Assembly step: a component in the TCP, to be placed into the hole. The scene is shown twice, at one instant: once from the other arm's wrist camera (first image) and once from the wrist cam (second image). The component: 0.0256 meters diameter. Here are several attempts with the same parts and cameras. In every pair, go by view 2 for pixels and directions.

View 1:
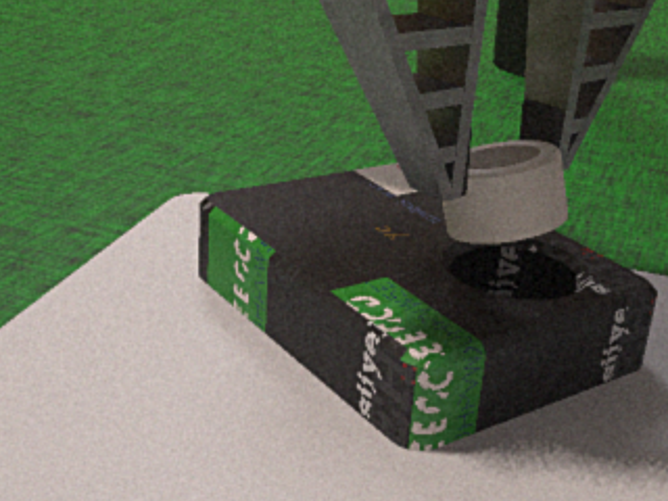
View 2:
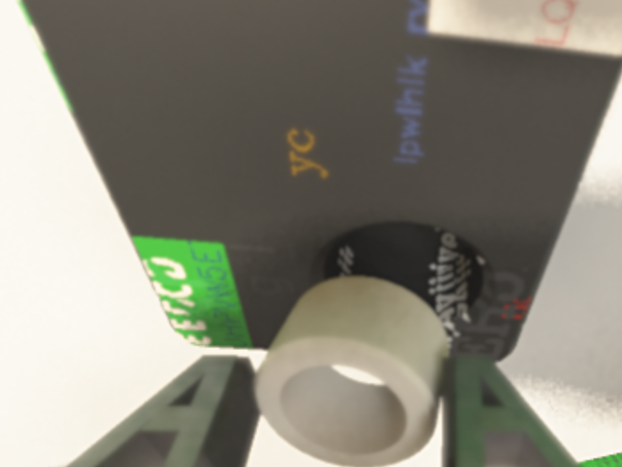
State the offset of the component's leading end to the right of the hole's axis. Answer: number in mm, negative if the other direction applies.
-4.9
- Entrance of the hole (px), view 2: [403, 290]

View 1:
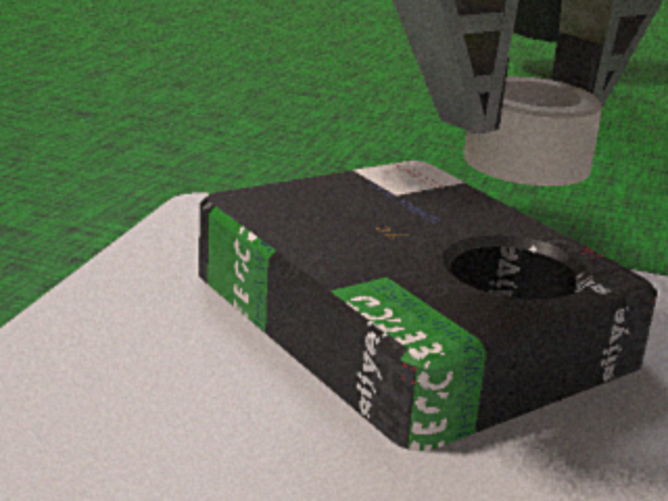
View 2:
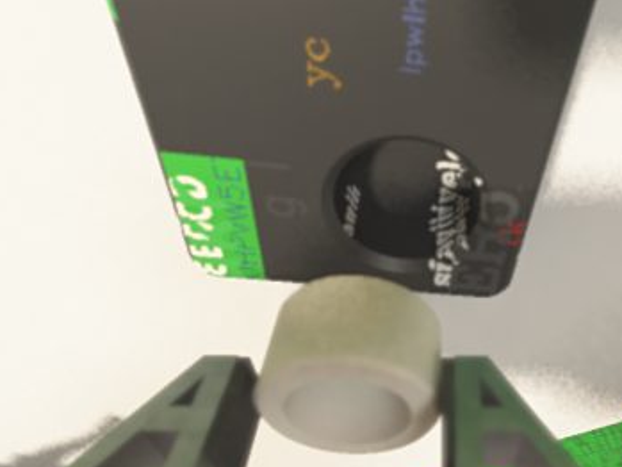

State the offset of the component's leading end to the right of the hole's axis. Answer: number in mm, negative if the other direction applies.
-5.6
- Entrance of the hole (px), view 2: [407, 212]

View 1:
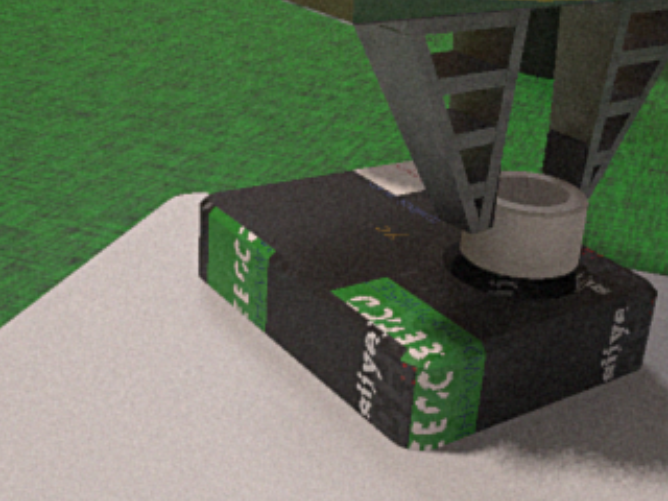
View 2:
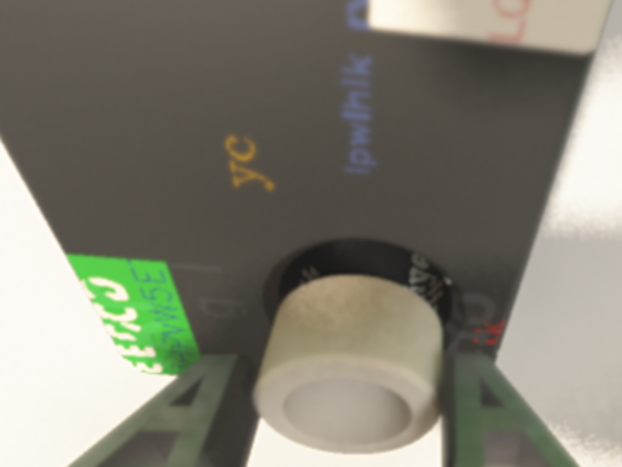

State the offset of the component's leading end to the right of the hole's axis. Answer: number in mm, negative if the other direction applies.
-0.4
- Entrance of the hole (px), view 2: [365, 313]

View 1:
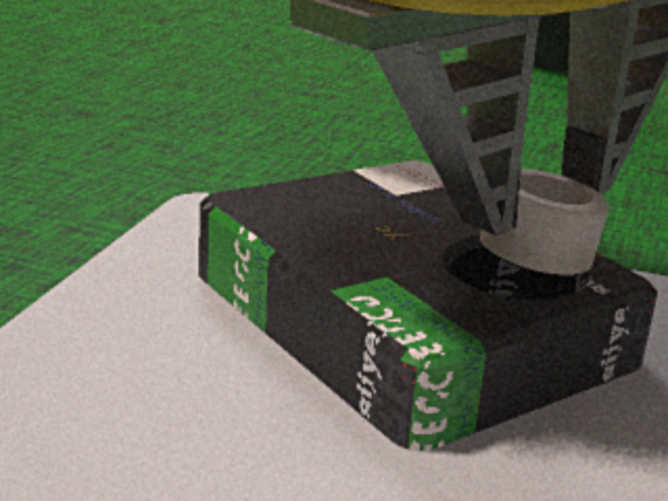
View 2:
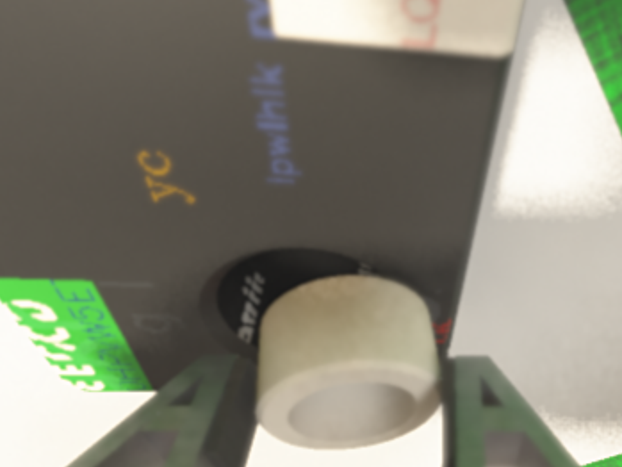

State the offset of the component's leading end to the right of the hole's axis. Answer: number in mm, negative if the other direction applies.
6.2
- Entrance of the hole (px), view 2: [308, 320]

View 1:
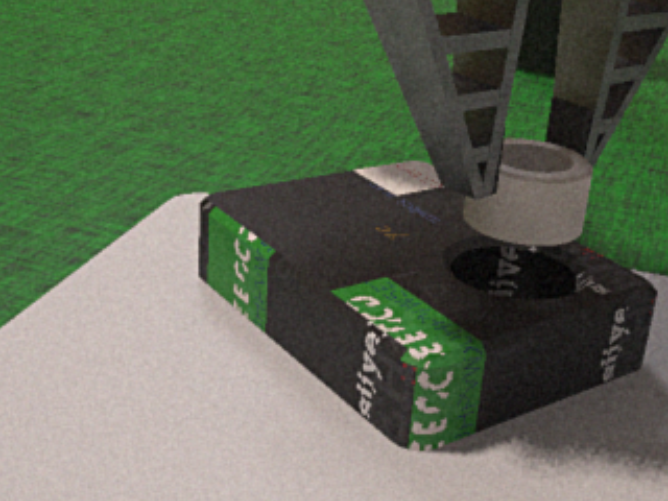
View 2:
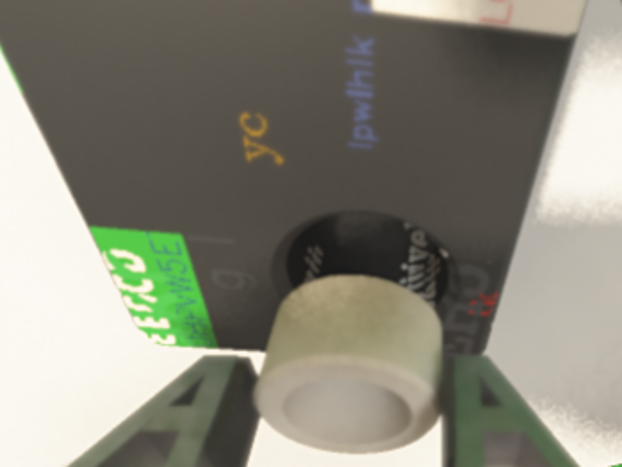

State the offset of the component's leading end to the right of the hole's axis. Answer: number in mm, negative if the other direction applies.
0.0
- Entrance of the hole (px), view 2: [367, 284]
